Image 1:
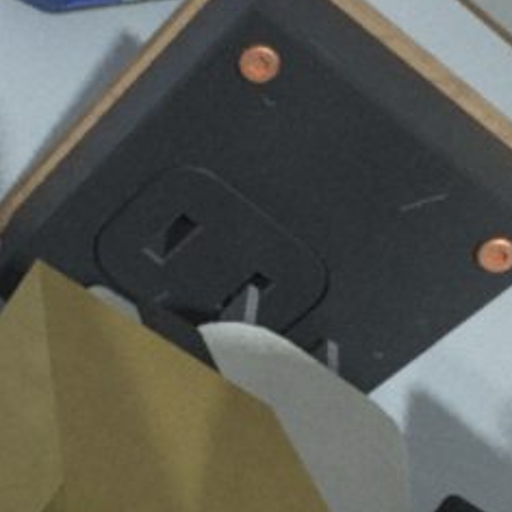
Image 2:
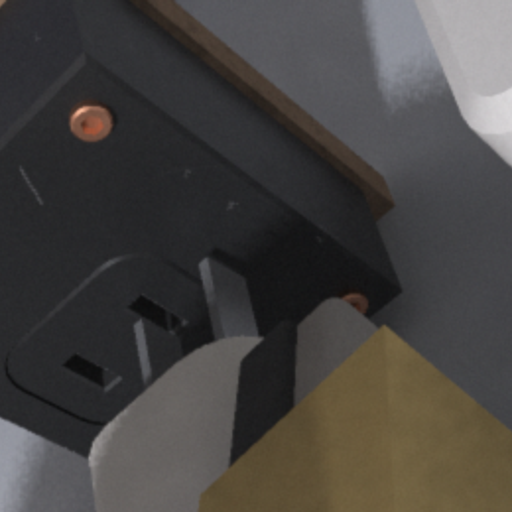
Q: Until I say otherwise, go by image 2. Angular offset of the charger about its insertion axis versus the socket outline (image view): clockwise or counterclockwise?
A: counterclockwise

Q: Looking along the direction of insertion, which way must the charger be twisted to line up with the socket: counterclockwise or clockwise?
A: clockwise

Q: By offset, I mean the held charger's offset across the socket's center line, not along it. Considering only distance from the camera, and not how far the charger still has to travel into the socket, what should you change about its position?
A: Move it farther from the camera

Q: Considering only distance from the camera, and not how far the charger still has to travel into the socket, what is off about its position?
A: It is too close to the camera

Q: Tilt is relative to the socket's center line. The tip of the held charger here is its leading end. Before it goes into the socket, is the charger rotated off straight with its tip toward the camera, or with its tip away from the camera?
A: It's rotated with its tip toward the camera.

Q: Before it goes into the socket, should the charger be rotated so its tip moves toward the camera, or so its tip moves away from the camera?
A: It should be rotated so its tip moves away from the camera.

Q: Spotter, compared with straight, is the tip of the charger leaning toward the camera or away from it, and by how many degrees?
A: Toward the camera, 2°

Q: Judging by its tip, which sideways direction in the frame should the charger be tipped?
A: Left

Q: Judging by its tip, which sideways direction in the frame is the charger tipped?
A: Right

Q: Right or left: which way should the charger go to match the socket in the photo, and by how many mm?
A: Left, 10 mm

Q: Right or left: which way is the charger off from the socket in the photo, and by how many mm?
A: Right, 10 mm
